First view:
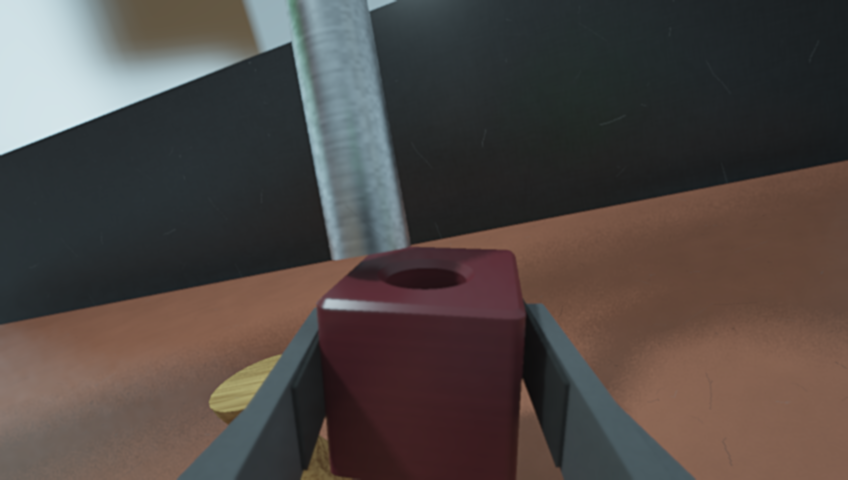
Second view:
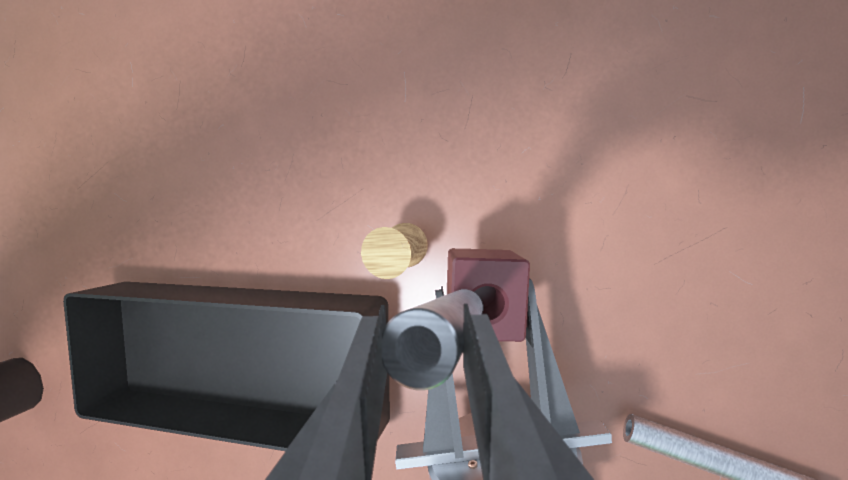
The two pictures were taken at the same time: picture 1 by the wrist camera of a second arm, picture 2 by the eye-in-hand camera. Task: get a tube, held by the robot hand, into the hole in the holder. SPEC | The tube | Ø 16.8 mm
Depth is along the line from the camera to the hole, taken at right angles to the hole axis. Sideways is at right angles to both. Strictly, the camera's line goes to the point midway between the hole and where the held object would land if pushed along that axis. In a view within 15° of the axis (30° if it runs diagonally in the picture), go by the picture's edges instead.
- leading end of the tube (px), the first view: (371, 252)
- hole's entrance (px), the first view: (426, 272)
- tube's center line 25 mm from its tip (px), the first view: (350, 135)
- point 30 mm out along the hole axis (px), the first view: (424, 125)
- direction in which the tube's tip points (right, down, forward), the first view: [0.17, 0.98, 0.04]
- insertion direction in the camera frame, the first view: [0.01, 0.97, 0.25]
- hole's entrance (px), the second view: (487, 304)
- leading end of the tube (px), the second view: (464, 307)
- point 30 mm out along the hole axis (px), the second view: (499, 323)
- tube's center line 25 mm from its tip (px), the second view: (459, 312)
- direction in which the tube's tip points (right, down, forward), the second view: [0.19, 0.08, 0.98]
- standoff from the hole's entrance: 4.2 mm
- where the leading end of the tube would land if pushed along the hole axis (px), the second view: (463, 305)
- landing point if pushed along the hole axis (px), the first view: (372, 271)

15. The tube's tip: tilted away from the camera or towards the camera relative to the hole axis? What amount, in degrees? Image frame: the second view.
14 degrees away

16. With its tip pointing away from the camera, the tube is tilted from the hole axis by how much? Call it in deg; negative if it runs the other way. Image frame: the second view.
14

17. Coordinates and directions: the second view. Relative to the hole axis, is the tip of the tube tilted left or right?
right

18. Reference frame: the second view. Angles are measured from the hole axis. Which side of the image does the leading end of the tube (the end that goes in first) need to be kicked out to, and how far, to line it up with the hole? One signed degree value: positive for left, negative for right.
5°

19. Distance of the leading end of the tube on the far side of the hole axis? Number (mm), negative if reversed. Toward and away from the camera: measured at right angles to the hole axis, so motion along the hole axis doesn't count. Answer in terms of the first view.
2.1
